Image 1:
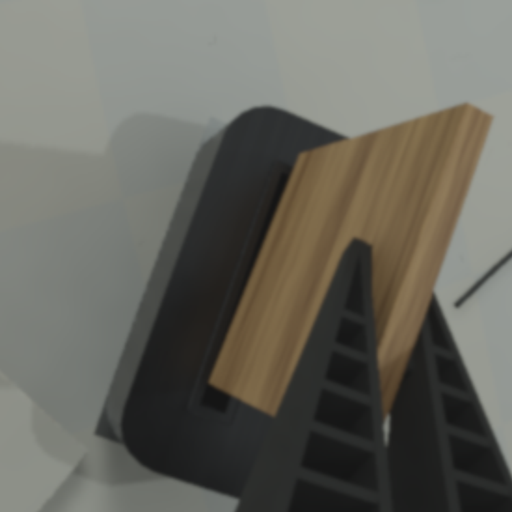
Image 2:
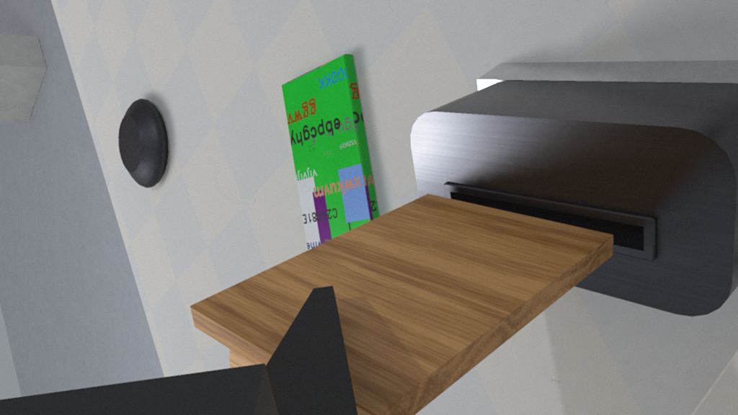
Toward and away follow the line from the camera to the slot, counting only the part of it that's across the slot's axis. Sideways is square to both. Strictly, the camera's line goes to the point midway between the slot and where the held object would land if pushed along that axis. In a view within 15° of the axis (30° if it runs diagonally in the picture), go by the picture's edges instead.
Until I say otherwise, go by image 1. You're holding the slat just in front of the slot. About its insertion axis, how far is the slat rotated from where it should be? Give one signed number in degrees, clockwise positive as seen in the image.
+2°
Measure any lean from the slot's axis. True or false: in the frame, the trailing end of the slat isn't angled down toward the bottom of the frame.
False
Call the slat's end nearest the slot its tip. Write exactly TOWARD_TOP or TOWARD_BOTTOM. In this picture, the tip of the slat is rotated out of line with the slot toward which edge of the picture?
TOWARD_TOP
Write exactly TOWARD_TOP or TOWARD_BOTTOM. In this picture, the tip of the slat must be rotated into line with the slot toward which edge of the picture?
TOWARD_BOTTOM
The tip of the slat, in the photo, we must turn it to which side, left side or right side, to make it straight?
right
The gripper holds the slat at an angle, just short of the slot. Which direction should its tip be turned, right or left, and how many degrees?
Right, 3 degrees
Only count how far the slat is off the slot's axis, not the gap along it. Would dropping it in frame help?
Yes
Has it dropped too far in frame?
No
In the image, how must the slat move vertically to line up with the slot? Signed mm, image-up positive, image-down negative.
-4.7 mm
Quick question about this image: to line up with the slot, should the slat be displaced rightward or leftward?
It should be displaced leftward.
